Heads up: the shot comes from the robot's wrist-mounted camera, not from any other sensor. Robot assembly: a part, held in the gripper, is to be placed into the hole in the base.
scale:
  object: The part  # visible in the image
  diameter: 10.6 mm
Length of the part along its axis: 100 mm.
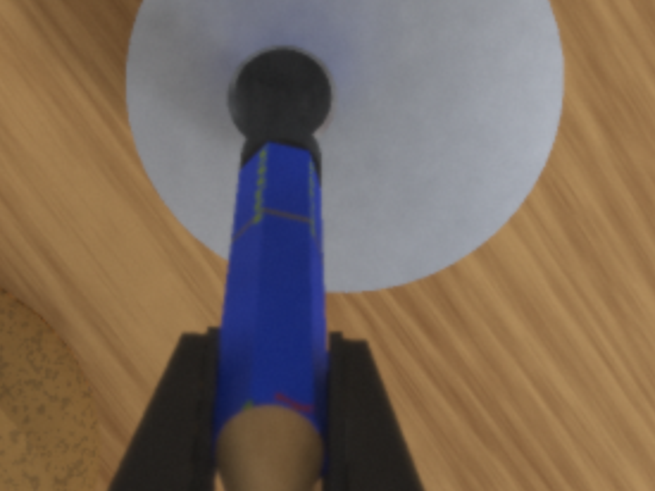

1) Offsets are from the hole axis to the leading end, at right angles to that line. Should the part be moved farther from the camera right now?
No
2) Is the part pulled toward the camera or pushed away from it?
pushed
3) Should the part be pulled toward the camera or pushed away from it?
pulled
